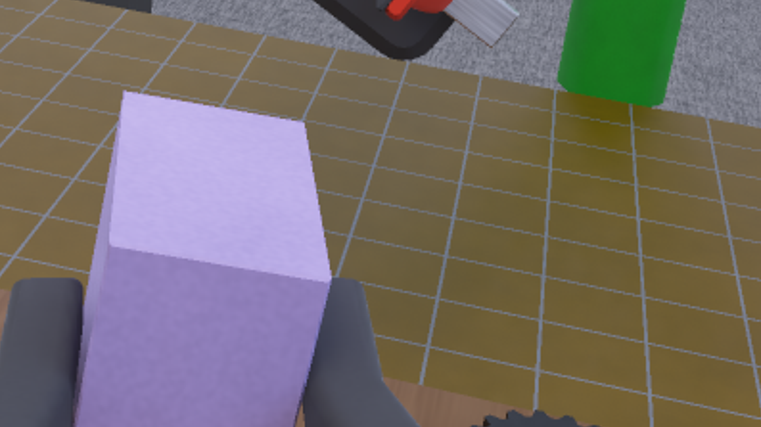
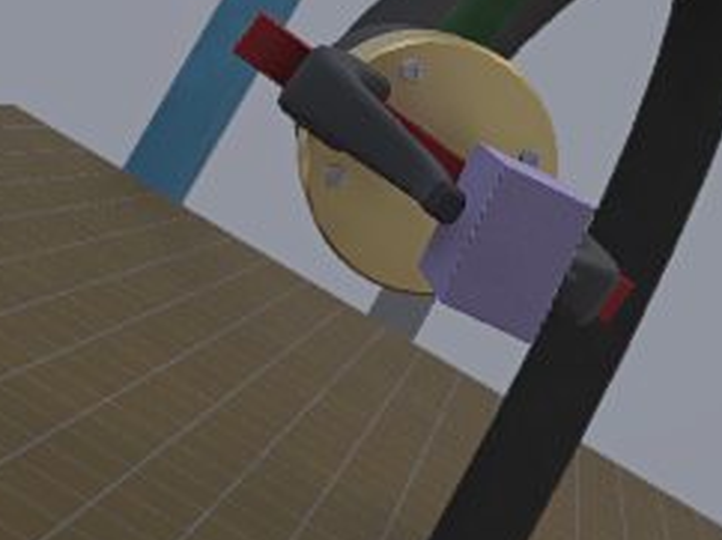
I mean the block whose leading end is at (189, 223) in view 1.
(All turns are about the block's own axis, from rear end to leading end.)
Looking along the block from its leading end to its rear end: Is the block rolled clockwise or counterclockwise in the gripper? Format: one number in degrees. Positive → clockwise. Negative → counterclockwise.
-11
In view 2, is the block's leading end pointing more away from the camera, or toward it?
Toward
